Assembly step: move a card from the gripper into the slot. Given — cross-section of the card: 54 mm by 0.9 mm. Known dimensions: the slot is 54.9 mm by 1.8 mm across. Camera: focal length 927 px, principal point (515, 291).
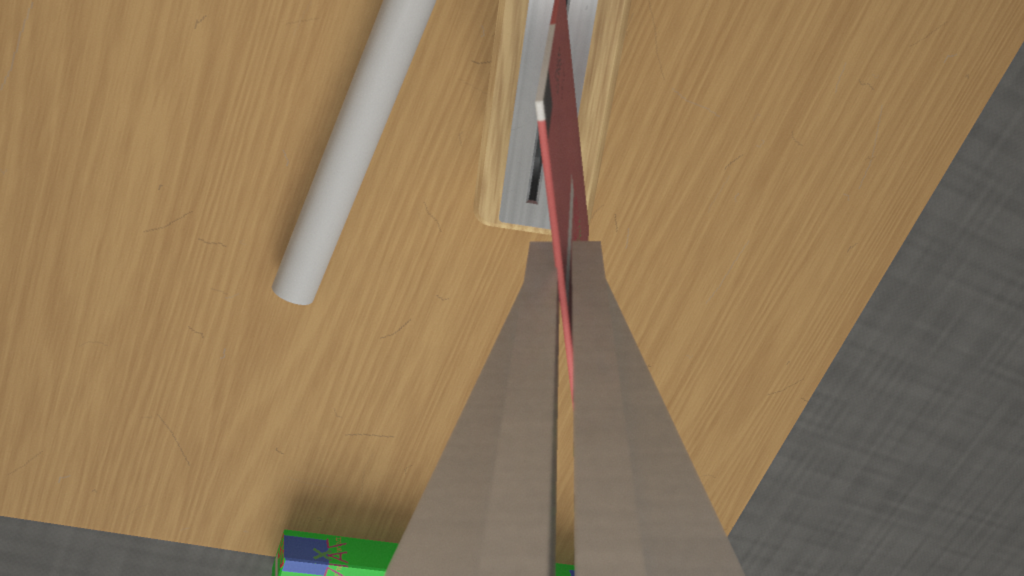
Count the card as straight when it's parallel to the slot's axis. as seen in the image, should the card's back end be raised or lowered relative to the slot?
it should be raised.
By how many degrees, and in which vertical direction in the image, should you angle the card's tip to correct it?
2.7° down
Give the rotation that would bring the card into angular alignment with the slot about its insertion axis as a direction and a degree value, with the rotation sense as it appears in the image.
clockwise 15.2 deg
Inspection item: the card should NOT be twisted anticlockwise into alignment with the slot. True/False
True
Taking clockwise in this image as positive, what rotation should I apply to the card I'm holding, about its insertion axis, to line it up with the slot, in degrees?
+15.2°
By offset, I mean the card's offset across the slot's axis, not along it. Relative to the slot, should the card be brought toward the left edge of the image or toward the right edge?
It should be brought toward the left edge.
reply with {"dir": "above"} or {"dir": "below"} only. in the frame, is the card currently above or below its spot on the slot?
{"dir": "below"}
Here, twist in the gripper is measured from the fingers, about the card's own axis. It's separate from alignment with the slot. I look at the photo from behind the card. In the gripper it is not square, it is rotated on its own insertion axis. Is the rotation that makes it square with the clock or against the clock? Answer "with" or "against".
with
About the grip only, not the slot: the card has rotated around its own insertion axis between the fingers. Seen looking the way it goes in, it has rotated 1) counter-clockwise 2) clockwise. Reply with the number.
1
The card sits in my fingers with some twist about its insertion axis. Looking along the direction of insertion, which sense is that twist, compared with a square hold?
Counterclockwise
